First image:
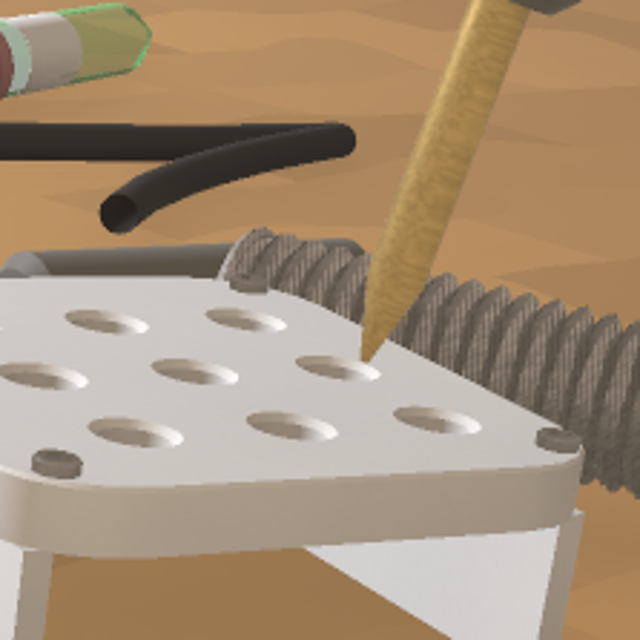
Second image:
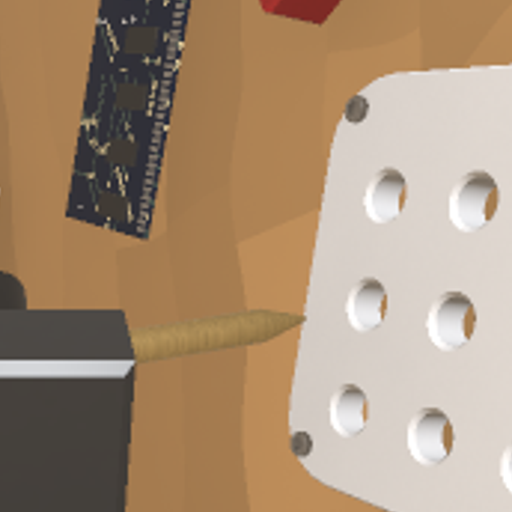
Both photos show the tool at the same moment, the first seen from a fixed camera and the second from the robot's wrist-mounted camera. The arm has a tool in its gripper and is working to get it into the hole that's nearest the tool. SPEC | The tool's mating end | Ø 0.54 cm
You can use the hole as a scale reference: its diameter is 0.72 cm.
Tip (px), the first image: (363, 362)
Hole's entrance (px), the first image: (291, 426)
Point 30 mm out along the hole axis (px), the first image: (341, 103)
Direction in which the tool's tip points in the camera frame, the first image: [-0.35, 0.88, 0.32]
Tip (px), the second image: (304, 318)
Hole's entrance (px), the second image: (366, 305)
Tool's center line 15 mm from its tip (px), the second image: (223, 332)
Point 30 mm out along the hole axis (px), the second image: (210, 291)
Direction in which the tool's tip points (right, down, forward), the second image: [0.93, -0.16, 0.32]
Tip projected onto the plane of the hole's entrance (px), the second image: (341, 321)
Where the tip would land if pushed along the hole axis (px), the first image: (350, 441)
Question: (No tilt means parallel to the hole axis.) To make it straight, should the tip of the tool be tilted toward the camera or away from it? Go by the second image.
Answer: The tip should be tilted 4° away from the camera.
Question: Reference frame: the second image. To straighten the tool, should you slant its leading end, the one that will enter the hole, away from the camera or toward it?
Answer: away
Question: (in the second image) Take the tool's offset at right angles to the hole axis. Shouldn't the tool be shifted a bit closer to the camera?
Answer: Yes
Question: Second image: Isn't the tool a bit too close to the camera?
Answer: No
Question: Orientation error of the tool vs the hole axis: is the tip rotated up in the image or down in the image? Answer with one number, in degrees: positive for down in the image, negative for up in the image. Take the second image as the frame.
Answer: -12
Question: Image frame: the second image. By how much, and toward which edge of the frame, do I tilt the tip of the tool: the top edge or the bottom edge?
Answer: 12° toward the bottom edge
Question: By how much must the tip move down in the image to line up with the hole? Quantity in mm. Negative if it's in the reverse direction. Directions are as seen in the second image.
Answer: -2.9
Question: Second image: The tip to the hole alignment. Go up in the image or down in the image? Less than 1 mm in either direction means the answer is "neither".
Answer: Up
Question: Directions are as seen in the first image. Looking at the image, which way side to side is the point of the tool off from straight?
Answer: Left
